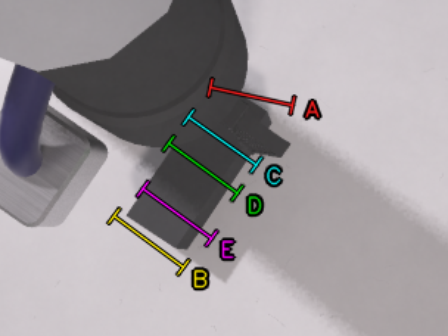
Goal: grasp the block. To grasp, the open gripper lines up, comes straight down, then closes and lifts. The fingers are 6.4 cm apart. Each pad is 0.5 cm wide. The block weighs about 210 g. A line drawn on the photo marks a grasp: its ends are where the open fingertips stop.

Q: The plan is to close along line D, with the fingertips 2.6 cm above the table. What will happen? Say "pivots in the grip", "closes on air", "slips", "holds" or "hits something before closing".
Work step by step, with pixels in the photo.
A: Open fingertips: (168, 143) and (237, 193)
Way in: clear.
The fingers overlap it by 2.1 cm from their tips.
Width at the pads: 4.2 cm
Once gripped, the pads press on it head-on.
Weight: about 210 g
Center of mass: (202, 167), 0.1 cm horizontally from the middle of where it's gripped
The pads can hold that.
Answer: holds
